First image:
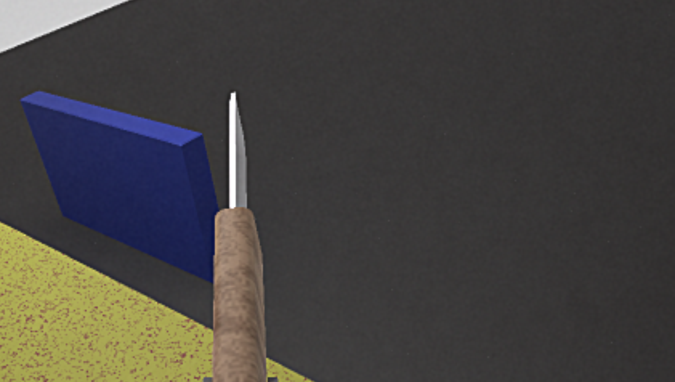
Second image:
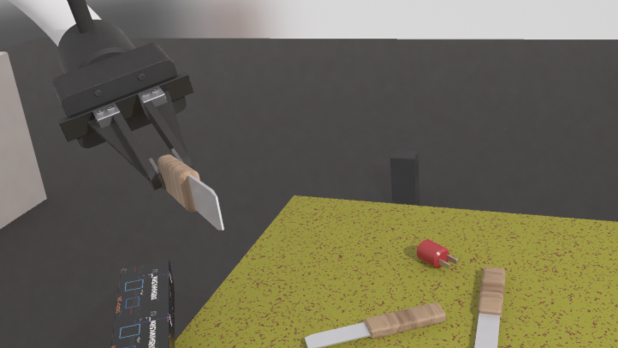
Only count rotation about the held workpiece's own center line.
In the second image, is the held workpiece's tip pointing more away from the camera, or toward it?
Toward
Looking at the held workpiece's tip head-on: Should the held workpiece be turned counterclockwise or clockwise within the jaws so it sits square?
Counterclockwise
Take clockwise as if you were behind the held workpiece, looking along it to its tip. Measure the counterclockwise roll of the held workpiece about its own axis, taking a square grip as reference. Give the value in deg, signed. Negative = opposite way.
10
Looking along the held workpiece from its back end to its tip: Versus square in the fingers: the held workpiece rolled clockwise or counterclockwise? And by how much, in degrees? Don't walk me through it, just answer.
Counterclockwise, 10°
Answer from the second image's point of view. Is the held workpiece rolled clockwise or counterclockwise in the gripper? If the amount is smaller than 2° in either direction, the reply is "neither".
Clockwise
